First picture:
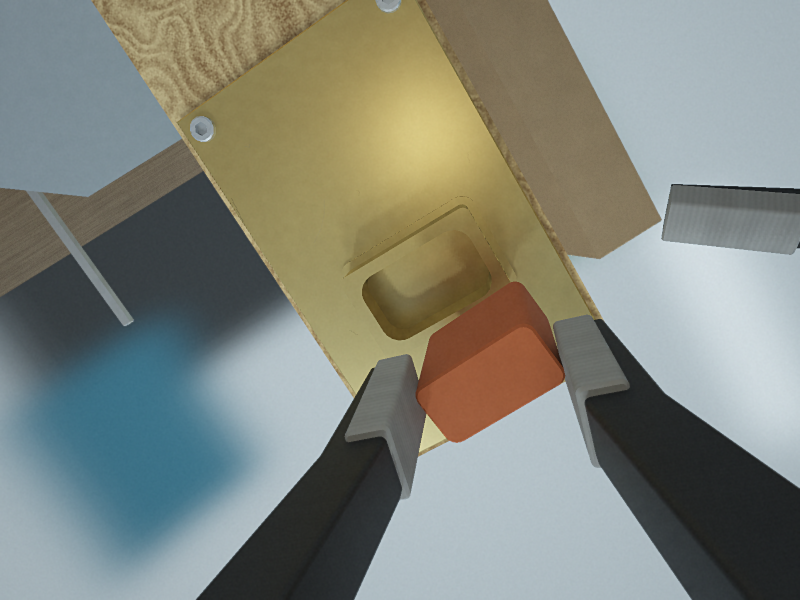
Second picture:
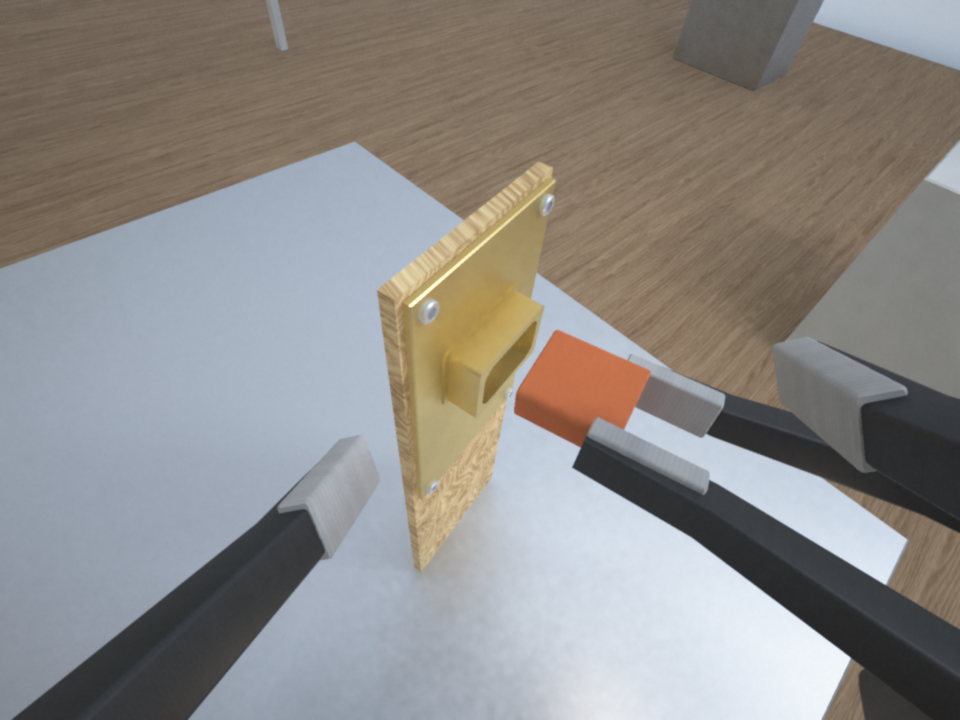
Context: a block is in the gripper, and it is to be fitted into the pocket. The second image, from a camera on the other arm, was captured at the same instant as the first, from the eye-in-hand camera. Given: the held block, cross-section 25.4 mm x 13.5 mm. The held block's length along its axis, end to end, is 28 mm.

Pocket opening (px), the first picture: (425, 286)
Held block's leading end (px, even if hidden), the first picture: (487, 331)
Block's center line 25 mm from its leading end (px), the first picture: (488, 378)
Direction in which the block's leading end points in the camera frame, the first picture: [0.14, -0.30, 0.94]
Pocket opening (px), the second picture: (510, 362)
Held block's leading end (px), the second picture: (535, 370)
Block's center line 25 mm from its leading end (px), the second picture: (618, 410)
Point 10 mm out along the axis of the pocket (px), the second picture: (536, 377)
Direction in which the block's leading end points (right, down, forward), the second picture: [-0.86, -0.42, 0.29]
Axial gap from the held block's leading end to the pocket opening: 11.9 mm
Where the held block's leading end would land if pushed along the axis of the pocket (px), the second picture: (500, 350)
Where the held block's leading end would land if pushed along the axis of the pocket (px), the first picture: (484, 317)
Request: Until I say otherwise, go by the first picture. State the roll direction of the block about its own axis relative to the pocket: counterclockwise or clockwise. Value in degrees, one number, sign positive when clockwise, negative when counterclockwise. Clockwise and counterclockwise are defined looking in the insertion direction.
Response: -6
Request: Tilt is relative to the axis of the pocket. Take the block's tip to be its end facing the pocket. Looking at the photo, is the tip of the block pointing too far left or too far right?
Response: It's pointing too far right.
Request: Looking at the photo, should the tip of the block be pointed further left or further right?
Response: It should be pointed further left.
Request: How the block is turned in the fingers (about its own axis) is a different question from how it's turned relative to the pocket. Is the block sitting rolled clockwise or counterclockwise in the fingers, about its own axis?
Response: Counterclockwise
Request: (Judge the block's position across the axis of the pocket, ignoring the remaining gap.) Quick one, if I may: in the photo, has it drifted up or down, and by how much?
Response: Down, 7.5 mm
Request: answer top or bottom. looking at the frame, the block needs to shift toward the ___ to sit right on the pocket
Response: top
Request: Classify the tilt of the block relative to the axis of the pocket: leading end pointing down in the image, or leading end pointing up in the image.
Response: Up
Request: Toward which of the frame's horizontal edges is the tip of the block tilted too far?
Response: Toward the top edge
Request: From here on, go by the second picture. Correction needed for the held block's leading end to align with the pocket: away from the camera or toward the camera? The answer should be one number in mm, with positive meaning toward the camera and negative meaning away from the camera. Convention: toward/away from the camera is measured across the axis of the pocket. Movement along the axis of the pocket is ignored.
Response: -16.3
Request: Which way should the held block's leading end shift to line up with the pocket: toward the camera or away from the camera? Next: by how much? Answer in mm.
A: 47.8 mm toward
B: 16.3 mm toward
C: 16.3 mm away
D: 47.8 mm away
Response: C
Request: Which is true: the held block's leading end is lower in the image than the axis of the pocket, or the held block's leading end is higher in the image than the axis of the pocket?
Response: Higher
